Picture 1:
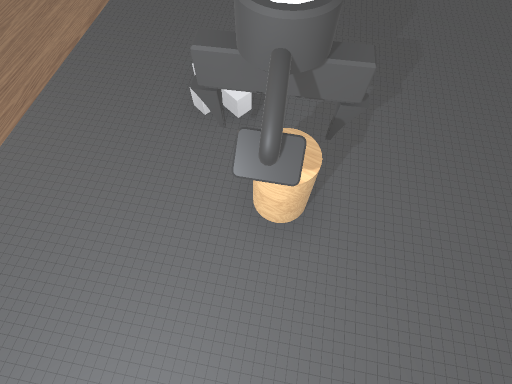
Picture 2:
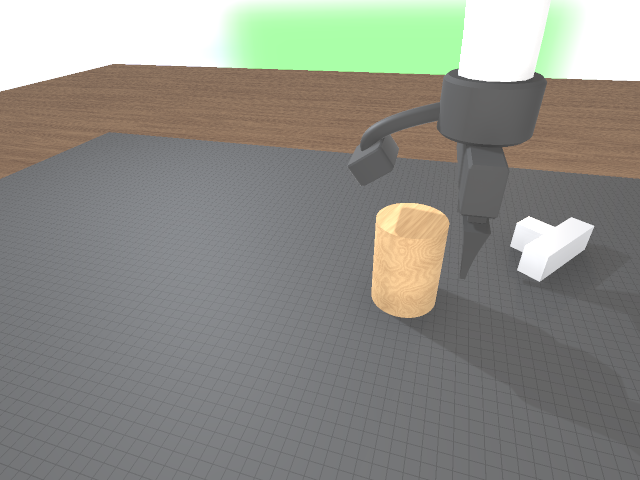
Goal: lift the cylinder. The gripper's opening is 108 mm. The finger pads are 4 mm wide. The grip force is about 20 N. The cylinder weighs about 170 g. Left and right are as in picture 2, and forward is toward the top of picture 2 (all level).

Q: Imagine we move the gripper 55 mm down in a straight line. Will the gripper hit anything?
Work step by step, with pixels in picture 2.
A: Path of the gripper's tip: [460, 240] to [451, 285]
Height above the table: 64 mm to 9 mm
After 40 mm, the body of the gripper hits the cylinder at [376, 215].
Answer: Yes
